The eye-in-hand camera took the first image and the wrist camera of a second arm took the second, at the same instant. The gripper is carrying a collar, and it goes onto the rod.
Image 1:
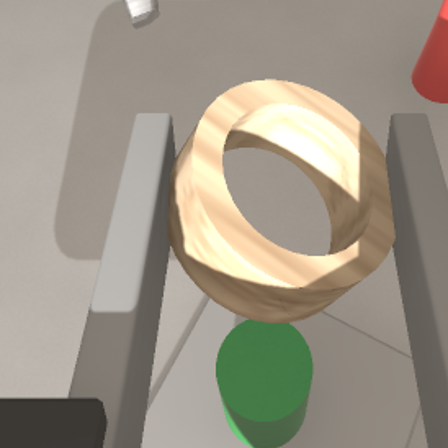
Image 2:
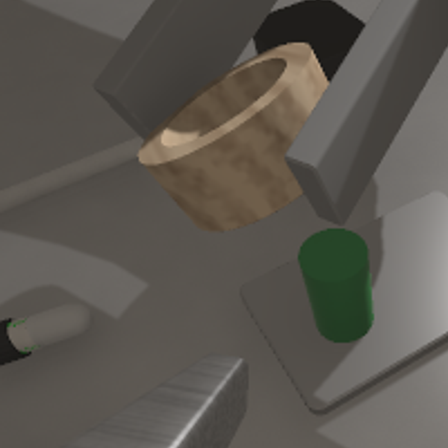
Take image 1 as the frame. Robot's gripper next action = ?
Tilt the collar's top 24° to the left and 3° toward the viewer, pivoting on its bottom. Move the collar 15.3 mm toward the viewer. Then guide it straight on.
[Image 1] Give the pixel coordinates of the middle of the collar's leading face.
[263, 215]
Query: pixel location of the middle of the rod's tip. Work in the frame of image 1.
[264, 366]
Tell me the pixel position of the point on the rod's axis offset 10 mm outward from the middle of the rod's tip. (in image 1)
[264, 353]
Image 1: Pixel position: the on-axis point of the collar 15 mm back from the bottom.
[299, 175]
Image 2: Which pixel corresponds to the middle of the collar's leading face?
[269, 170]
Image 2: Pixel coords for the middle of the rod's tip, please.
[333, 253]
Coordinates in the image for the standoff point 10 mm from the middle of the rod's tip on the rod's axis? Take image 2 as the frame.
[328, 229]
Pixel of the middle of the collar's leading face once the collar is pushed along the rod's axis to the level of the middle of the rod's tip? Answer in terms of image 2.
[303, 290]
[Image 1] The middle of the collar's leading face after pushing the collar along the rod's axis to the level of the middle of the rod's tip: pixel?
[264, 292]
